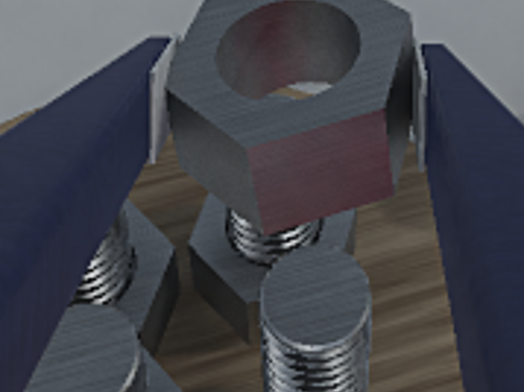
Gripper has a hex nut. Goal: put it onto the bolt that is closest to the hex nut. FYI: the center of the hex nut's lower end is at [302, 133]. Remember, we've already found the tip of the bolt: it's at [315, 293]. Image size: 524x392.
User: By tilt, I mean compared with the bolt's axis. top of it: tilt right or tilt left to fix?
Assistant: right

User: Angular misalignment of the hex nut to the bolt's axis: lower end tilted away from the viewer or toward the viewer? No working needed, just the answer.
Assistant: Toward

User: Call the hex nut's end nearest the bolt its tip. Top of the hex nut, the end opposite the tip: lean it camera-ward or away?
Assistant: Camera-ward
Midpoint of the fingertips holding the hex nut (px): [295, 77]
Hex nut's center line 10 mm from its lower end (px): [294, 83]
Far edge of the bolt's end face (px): [314, 245]
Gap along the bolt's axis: 43 mm
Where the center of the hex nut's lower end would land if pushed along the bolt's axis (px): [304, 292]
